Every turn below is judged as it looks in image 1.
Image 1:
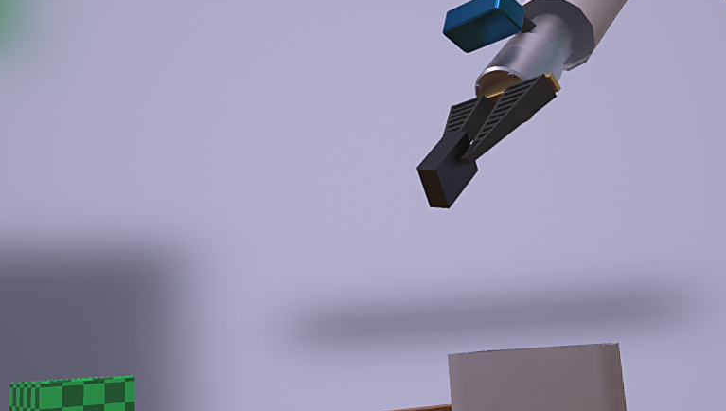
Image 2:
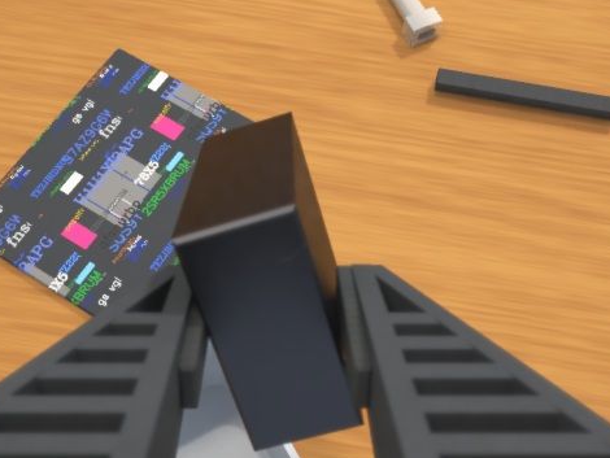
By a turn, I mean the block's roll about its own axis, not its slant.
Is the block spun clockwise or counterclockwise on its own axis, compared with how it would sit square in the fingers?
clockwise

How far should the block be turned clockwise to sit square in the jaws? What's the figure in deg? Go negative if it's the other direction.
-17
